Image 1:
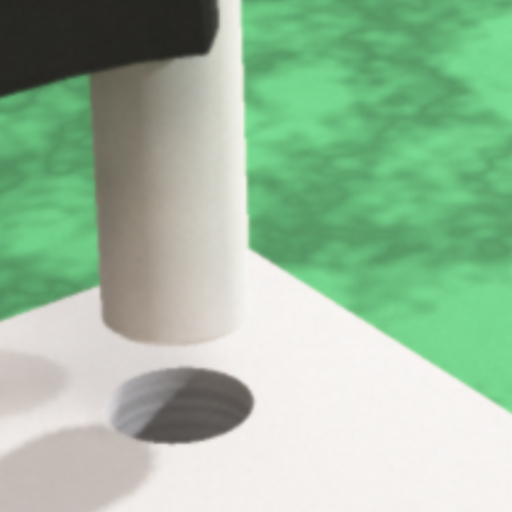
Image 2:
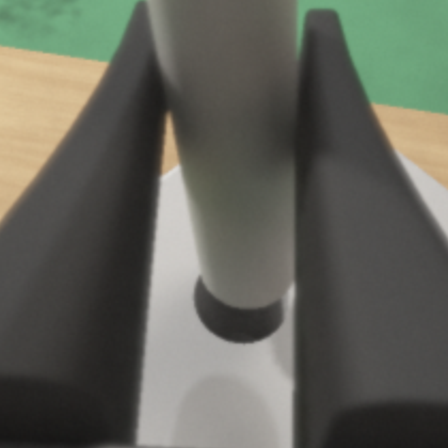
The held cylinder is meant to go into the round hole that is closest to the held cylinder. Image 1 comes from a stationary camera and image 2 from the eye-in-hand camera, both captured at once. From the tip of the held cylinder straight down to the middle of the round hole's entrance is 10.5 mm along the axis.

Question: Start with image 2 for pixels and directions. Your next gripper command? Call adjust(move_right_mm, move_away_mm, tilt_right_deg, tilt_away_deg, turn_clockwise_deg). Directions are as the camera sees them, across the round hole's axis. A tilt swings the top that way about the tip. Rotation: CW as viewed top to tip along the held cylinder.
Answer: adjust(-0.6, -0.5, 6, 1, 0)
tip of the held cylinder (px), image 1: [176, 319]
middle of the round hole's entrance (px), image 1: [179, 404]
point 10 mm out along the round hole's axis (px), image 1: [173, 321]
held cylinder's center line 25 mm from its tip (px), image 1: [166, 89]
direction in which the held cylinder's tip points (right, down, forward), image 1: [0.04, 0.94, 0.34]
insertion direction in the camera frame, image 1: [0.06, 0.90, 0.43]
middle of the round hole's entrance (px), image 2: [241, 296]
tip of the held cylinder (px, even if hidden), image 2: [248, 263]
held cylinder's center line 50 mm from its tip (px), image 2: [227, 43]
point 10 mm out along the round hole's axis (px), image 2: [244, 267]
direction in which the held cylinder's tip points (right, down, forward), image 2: [0.08, 0.68, 0.73]
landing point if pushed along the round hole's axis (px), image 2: [245, 294]
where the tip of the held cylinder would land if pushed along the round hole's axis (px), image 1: [181, 408]

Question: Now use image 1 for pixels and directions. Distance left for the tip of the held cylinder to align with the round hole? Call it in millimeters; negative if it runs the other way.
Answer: 0
